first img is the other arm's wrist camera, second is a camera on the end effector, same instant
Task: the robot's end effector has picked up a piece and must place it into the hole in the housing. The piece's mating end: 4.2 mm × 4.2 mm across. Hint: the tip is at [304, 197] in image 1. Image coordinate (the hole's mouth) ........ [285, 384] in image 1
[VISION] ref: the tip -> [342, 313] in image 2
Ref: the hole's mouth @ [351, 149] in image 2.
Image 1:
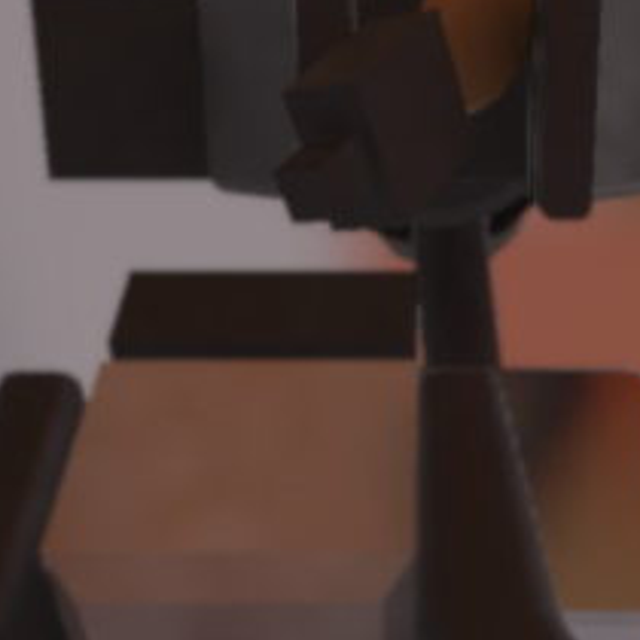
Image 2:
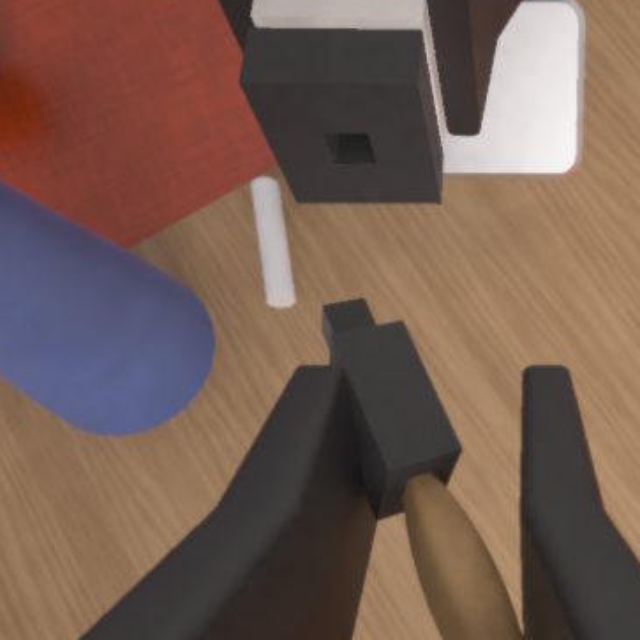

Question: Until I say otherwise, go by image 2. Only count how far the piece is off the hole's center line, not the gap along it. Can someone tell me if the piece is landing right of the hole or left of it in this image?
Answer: It's landing right of it.

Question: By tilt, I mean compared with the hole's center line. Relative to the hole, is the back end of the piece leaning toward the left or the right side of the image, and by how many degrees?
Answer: Toward the right side, 24 degrees

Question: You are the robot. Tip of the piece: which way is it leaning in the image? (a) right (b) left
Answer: b
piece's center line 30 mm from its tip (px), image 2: [461, 587]
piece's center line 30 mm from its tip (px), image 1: [472, 38]
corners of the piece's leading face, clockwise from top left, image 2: [321, 304], [364, 296], [361, 322], [320, 330]
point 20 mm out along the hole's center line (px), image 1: [308, 215]

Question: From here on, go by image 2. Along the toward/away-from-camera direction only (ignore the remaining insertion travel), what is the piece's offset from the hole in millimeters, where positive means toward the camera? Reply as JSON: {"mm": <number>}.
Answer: {"mm": -2}

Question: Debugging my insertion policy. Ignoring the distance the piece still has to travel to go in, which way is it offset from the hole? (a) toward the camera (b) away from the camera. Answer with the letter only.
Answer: b

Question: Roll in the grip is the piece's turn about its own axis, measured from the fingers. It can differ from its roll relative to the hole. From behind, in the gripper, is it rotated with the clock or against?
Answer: with

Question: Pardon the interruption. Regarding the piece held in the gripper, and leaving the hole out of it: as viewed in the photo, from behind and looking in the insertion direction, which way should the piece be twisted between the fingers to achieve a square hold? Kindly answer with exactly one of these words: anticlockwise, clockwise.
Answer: anticlockwise
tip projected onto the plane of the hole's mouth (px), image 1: [283, 350]

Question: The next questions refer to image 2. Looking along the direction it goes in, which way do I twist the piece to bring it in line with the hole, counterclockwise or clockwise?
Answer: Twist it 18° counterclockwise.

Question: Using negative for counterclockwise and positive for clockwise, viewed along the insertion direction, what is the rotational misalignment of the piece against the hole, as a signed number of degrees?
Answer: +18°
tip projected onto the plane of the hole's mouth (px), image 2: [357, 167]

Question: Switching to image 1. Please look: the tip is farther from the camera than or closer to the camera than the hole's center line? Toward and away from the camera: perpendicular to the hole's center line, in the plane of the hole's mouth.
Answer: closer

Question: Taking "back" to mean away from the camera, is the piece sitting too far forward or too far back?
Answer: too far forward

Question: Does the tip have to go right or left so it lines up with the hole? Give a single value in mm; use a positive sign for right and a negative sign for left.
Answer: 0
